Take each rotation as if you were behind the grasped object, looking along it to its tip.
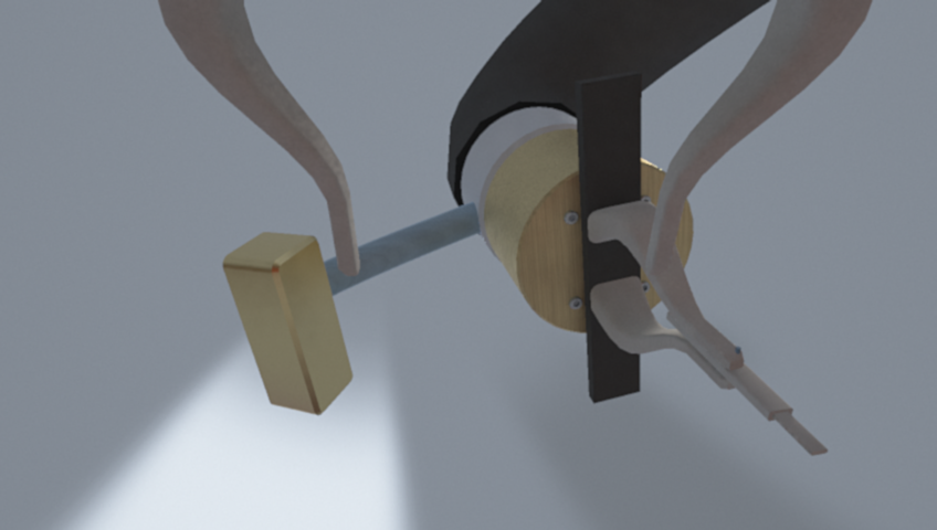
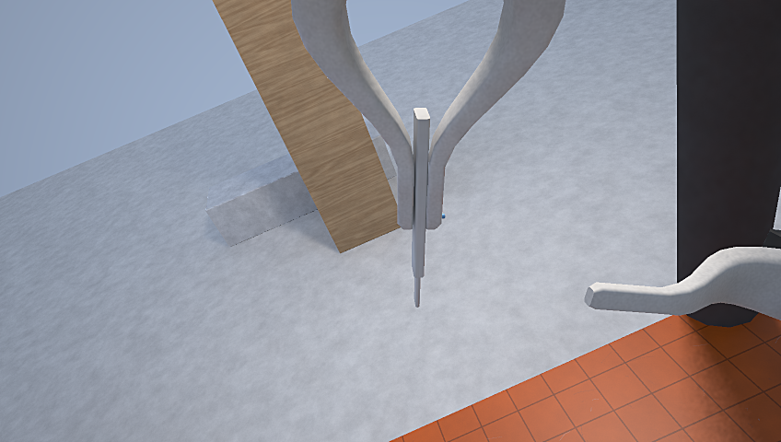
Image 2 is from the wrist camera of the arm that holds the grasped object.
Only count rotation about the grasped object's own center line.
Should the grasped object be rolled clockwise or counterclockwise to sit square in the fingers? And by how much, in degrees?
Clockwise, 6 degrees
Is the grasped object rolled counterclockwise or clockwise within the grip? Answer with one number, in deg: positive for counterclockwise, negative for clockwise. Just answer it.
6
